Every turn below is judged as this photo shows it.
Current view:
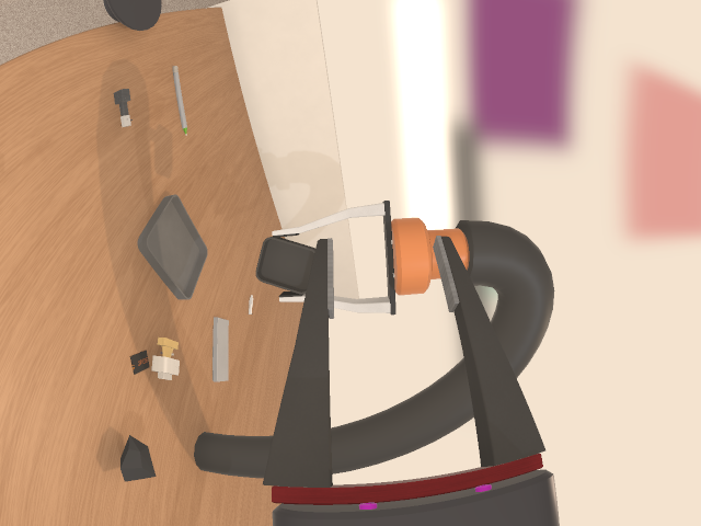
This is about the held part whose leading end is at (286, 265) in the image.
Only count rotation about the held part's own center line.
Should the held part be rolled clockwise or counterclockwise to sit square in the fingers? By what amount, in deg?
Counterclockwise, 21 deg
